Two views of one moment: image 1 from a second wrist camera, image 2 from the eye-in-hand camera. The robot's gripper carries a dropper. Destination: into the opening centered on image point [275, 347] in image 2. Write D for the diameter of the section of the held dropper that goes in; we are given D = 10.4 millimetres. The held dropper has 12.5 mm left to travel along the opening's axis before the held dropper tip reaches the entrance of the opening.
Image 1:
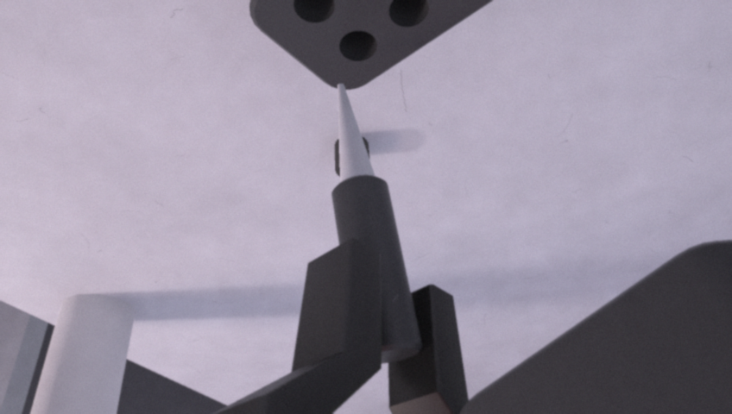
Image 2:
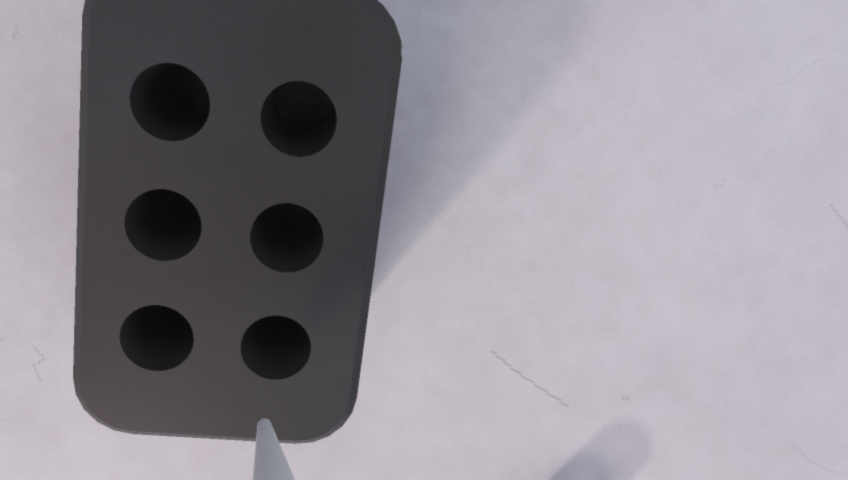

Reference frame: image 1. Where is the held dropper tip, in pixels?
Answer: [340, 85]
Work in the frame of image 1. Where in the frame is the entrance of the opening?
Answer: [358, 46]
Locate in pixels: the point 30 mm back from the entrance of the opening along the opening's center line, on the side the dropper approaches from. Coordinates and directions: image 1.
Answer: [363, 116]
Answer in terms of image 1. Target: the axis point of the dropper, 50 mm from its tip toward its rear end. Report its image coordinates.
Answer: [367, 232]
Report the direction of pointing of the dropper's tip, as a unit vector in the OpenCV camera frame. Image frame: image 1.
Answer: [-0.17, -0.87, 0.46]
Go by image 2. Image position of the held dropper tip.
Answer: [264, 424]
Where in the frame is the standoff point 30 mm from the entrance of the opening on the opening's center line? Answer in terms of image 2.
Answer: [260, 441]
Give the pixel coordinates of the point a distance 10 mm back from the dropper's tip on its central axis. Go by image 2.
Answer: [269, 459]
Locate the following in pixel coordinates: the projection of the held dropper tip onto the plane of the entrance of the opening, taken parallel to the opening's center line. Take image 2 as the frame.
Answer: [270, 387]
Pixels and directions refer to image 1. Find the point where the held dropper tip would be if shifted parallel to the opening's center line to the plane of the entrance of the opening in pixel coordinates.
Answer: [339, 58]
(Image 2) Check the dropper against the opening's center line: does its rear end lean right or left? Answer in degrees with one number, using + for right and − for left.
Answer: 9
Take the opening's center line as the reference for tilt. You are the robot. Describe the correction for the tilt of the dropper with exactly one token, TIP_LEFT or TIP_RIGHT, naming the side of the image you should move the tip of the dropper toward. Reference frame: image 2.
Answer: TIP_RIGHT
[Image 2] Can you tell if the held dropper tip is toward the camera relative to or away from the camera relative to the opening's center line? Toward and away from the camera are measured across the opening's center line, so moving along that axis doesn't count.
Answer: away
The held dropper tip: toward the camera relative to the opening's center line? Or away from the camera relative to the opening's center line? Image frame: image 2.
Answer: away
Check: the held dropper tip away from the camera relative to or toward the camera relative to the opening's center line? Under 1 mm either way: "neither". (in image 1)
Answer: away
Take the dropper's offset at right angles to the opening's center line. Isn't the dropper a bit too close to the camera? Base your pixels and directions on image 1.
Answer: No
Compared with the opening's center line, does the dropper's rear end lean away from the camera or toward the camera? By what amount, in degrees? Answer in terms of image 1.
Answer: away, 7°
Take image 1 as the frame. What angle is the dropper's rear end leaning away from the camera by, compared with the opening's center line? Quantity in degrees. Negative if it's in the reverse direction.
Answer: 7
